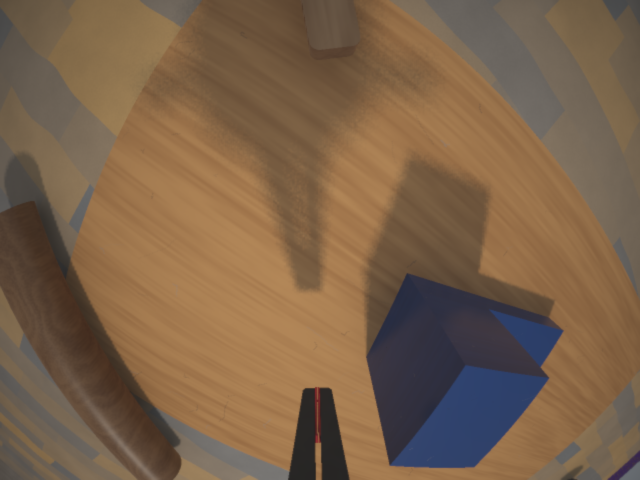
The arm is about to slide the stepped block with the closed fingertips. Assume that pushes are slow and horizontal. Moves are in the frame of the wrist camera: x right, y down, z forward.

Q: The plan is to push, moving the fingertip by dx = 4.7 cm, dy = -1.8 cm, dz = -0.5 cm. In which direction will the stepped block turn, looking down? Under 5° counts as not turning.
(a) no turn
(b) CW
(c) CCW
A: b

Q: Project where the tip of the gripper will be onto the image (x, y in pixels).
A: (428, 352)

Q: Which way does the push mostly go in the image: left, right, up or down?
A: right
